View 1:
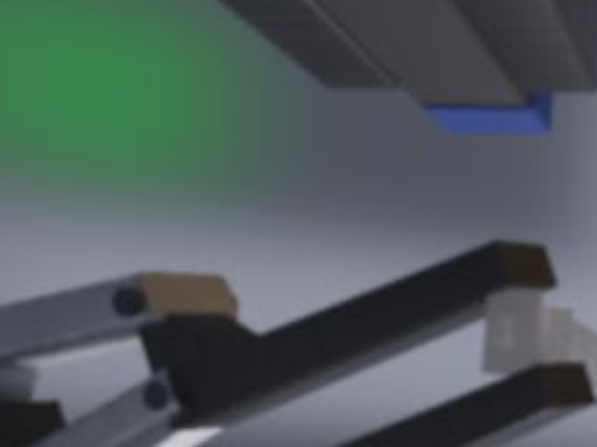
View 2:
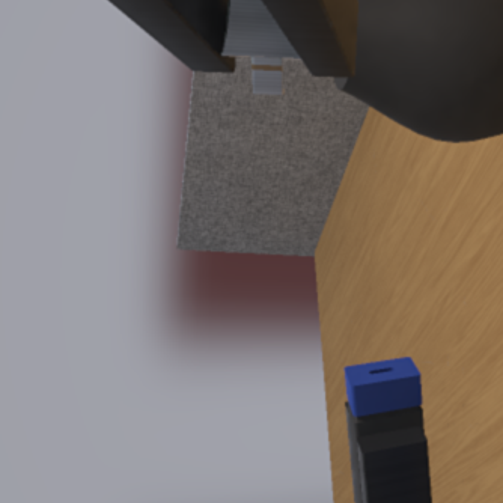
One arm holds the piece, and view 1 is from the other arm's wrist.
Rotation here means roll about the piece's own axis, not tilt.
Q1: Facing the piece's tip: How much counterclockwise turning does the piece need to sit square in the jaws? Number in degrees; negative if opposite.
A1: 23

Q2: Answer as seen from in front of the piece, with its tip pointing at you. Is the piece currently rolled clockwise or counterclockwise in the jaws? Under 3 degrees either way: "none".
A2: clockwise

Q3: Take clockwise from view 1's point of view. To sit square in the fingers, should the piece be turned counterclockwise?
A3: yes
